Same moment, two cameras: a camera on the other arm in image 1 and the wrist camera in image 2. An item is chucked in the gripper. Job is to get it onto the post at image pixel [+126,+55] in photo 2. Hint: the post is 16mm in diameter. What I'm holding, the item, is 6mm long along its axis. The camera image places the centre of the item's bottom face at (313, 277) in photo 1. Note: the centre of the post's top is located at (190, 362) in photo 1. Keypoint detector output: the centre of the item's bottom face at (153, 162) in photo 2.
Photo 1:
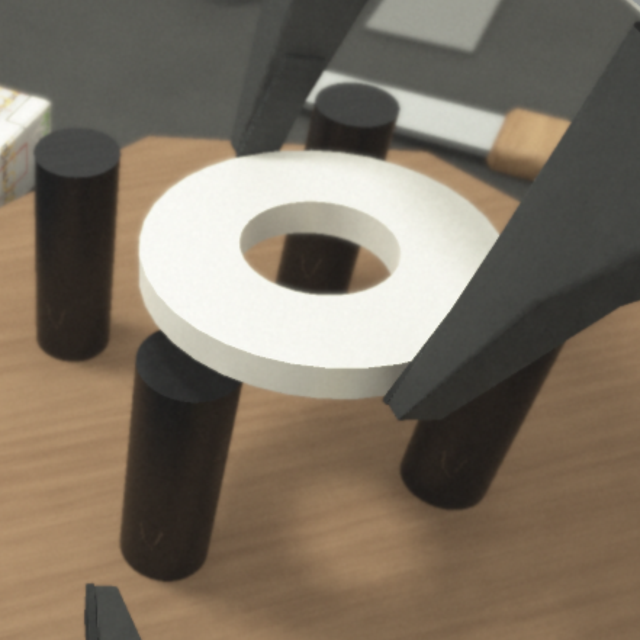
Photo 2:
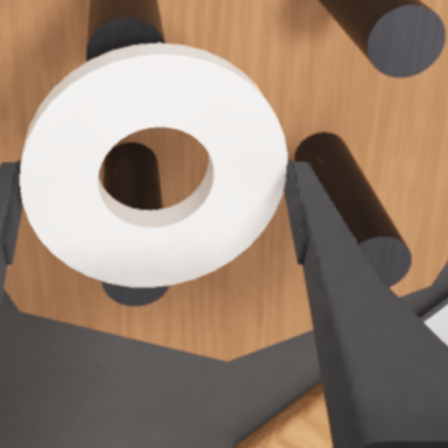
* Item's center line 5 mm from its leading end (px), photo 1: (318, 250)
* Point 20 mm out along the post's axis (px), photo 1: (206, 255)
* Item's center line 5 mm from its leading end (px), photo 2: (156, 176)
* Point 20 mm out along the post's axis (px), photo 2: (129, 103)
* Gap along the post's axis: 0.8 cm
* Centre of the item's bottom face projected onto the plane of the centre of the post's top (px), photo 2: (151, 142)
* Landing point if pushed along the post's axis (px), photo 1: (303, 316)
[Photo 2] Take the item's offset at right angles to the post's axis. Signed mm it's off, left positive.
-3 mm
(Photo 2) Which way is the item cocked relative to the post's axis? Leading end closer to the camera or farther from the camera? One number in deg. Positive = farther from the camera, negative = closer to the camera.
2
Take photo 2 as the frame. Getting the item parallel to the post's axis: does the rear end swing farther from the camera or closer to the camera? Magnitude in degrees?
Farther, 2°
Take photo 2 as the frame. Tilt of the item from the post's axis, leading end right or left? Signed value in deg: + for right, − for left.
-3
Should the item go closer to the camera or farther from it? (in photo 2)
Closer
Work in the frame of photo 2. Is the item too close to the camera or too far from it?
Too far
